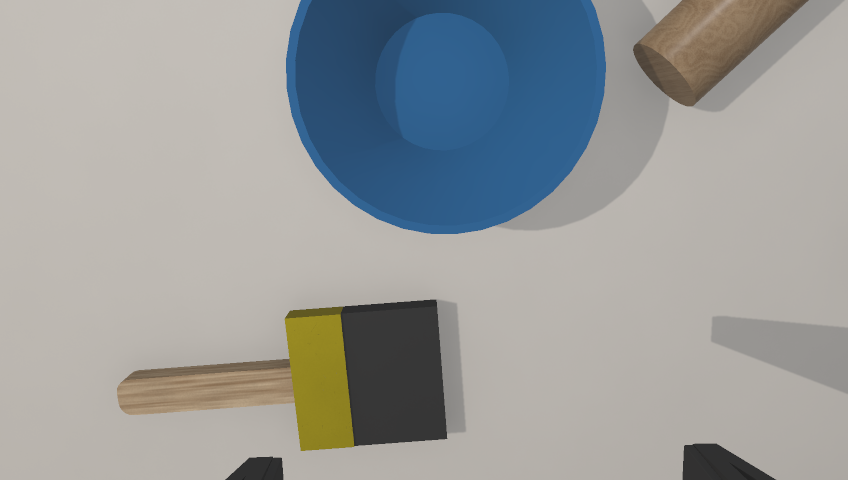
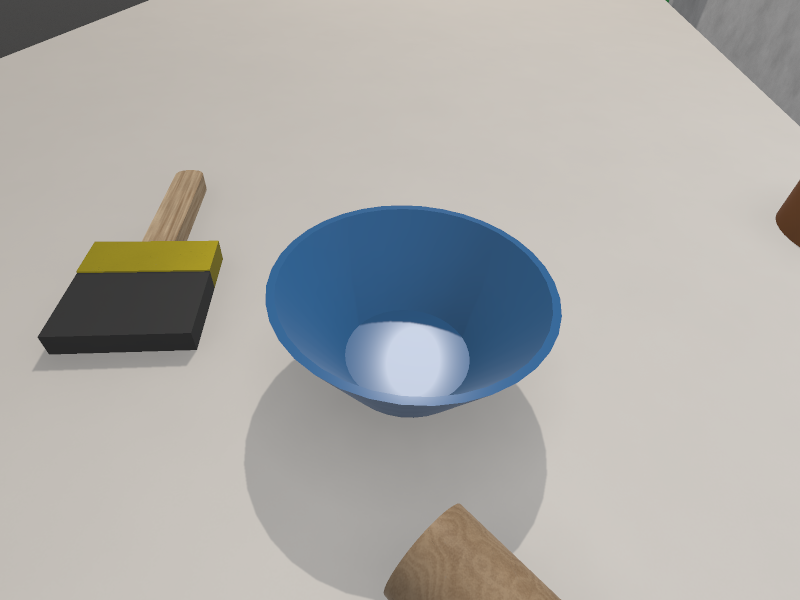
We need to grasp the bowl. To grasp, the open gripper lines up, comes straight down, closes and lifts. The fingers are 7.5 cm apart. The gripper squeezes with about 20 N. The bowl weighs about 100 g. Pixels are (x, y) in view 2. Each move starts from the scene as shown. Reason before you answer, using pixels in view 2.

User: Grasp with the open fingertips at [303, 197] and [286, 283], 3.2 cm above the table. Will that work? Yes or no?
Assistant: Way in: a finger hits the bowl at [282, 255].
Answer: No

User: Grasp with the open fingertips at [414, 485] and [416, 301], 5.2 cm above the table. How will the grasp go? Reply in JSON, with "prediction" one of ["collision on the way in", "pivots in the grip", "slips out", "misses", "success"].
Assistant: Way in: clear.
Between the pads: nothing. They close 0.4 cm short of it.
Answer: {"prediction": "misses"}
